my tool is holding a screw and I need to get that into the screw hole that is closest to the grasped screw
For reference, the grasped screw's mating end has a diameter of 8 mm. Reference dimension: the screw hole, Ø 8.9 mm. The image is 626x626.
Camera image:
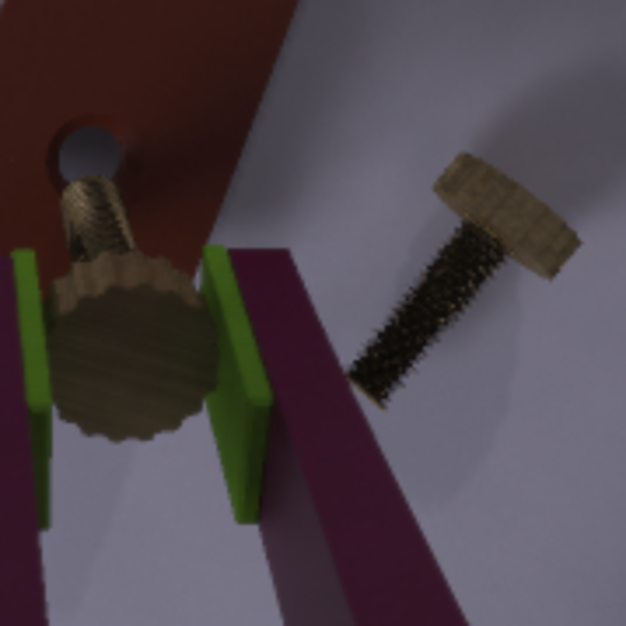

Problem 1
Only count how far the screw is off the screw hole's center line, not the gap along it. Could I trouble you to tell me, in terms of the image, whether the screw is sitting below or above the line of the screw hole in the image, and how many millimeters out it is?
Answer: Below, 4.7 mm
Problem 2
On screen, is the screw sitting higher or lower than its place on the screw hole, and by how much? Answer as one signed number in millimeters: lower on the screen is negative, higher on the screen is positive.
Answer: -4.7 mm
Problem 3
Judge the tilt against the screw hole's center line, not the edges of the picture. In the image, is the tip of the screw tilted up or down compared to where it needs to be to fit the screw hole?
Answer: up
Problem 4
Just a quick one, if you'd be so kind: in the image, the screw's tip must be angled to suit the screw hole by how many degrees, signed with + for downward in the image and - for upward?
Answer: +18.9°
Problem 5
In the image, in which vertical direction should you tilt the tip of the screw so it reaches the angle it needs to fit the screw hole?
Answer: Down
